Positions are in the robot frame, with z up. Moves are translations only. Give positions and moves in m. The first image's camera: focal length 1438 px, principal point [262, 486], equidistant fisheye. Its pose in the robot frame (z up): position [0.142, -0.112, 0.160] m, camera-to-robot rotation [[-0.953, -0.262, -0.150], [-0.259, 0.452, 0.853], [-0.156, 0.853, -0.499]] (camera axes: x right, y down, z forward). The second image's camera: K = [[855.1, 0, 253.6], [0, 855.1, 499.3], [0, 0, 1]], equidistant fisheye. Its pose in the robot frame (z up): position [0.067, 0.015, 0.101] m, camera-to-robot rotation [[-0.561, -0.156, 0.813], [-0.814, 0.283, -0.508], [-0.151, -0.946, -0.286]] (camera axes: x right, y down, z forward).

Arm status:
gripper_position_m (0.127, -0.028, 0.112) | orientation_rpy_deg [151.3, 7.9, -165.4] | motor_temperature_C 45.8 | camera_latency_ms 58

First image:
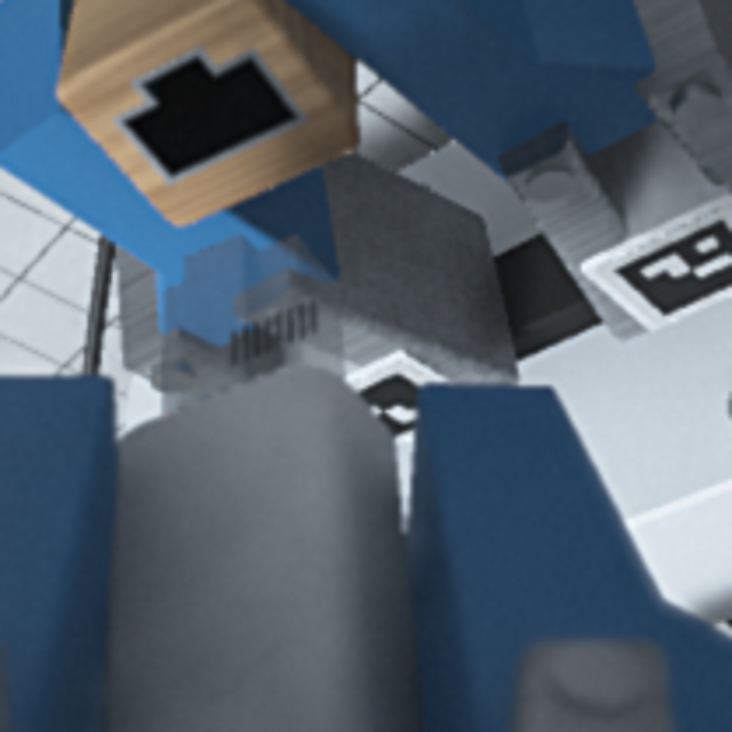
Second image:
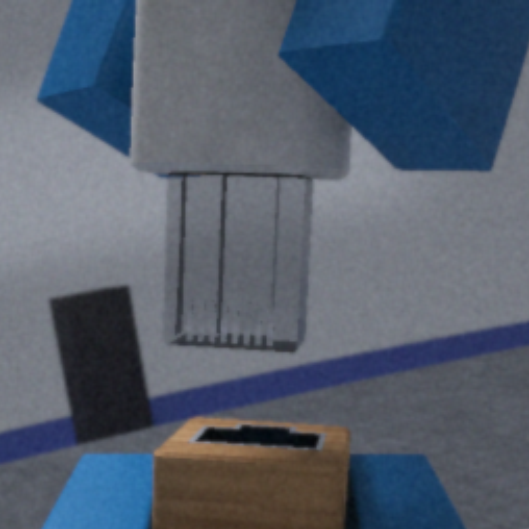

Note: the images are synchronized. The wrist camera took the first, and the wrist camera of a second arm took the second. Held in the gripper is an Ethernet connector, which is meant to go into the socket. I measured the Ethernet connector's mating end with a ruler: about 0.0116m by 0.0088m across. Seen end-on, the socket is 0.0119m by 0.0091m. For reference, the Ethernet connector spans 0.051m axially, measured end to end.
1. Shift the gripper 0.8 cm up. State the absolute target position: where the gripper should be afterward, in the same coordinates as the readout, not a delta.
(0.127, -0.028, 0.120)
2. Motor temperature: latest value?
45.8 C
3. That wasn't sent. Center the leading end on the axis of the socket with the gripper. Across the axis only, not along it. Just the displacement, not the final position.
(0.005, -0.007, 0.000)
